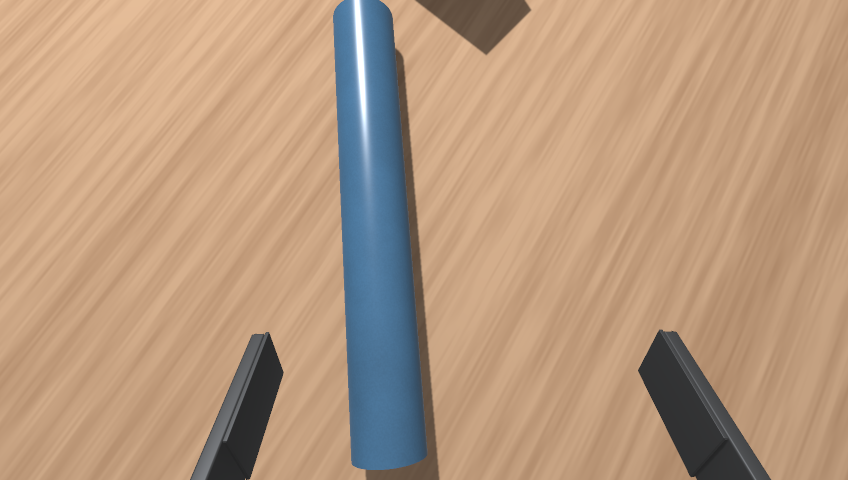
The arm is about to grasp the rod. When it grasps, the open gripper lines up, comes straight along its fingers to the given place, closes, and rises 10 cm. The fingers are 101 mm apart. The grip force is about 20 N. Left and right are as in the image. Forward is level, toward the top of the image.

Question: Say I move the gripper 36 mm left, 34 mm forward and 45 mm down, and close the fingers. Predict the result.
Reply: The fingers miss it, and close on air.
